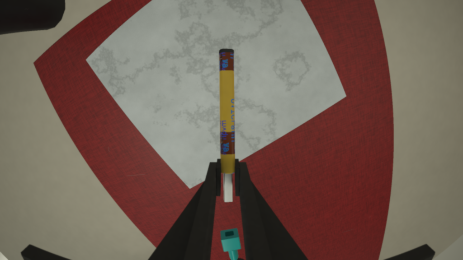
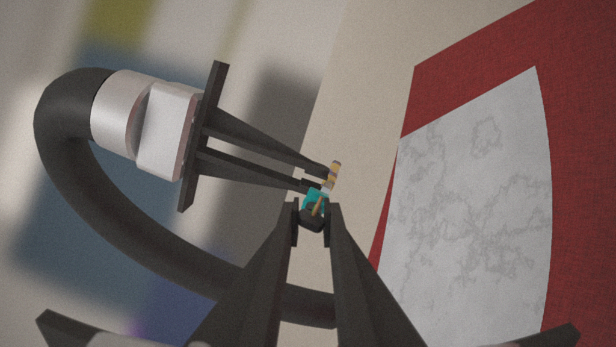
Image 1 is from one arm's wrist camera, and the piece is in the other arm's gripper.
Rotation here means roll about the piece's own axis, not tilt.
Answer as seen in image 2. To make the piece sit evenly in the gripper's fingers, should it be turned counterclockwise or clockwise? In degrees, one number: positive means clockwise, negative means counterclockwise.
-23
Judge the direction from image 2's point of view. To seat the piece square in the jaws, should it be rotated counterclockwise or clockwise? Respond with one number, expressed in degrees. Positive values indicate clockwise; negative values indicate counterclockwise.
-23
